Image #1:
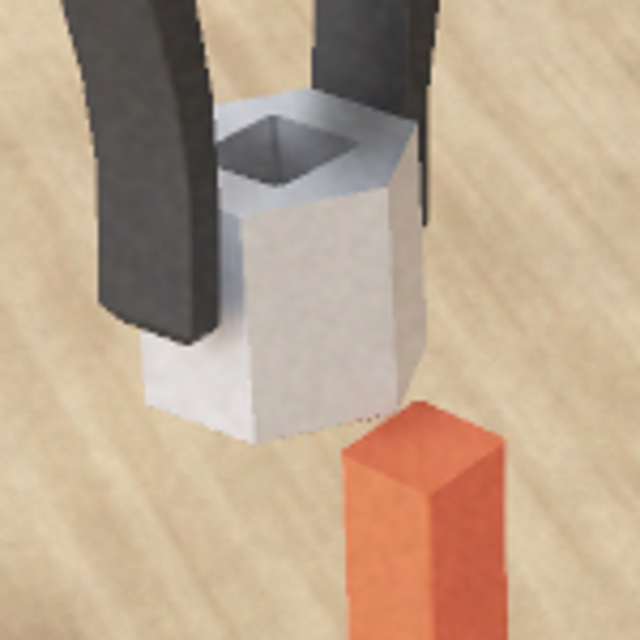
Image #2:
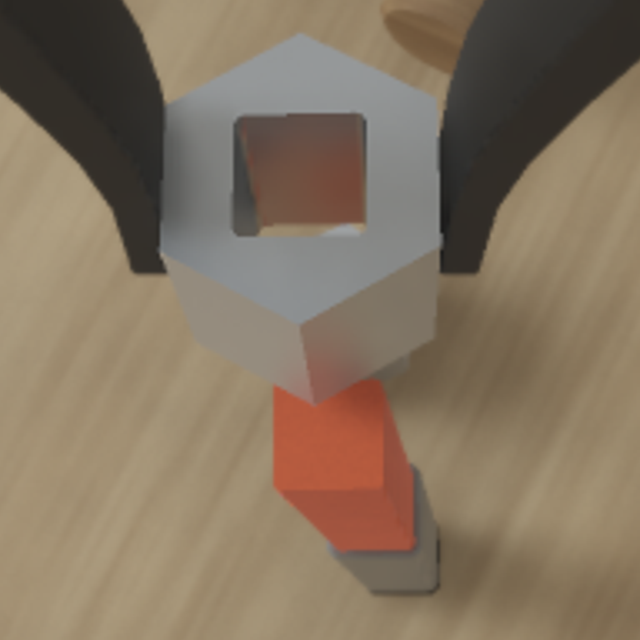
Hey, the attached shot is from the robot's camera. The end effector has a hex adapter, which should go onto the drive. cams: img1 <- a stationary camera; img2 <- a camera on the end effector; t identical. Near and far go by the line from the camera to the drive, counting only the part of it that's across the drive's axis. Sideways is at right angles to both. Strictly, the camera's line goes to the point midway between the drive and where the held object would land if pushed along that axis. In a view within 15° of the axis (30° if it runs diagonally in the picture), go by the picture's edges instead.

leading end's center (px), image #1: [288, 374]
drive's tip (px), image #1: [423, 446]
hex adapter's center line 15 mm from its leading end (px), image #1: [281, 250]
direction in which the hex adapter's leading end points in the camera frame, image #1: [-0.02, 0.94, 0.35]
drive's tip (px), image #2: [327, 434]
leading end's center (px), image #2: [314, 277]
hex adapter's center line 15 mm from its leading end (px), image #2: [307, 224]
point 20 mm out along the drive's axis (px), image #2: [305, 398]
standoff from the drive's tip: 2 mm
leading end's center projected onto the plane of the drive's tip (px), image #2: [317, 282]
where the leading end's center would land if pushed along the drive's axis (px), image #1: [289, 392]
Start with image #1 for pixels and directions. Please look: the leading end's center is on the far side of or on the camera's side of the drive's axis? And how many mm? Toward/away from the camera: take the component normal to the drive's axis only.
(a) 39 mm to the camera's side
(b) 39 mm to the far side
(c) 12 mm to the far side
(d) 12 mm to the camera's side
c
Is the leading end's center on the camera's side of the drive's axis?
no
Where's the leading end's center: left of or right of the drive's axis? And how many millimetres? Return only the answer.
14 mm left
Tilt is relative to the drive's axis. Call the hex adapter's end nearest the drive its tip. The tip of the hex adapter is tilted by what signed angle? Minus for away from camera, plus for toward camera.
+6°
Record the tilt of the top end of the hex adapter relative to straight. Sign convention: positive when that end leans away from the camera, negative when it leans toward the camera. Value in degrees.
6°
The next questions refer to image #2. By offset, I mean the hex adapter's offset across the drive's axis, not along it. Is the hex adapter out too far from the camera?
Yes
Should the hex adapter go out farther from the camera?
No
